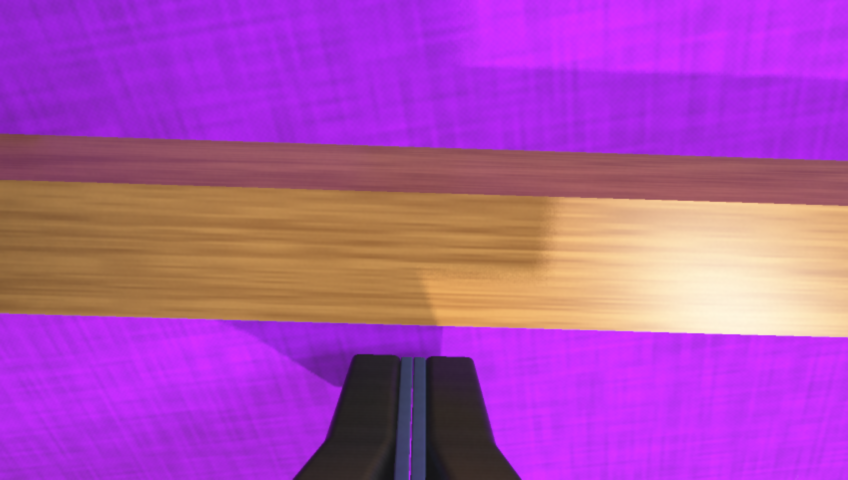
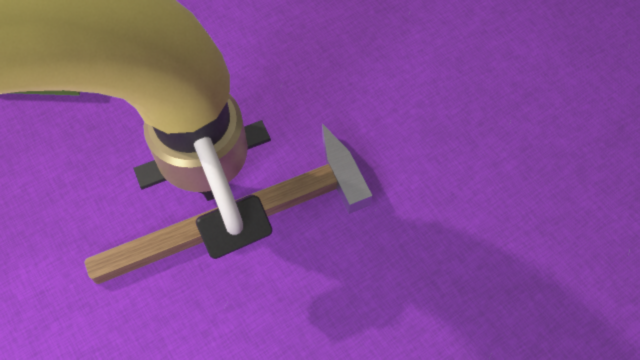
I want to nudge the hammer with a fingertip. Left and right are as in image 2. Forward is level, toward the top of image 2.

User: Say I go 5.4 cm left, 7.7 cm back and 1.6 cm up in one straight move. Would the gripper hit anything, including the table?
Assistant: Yes
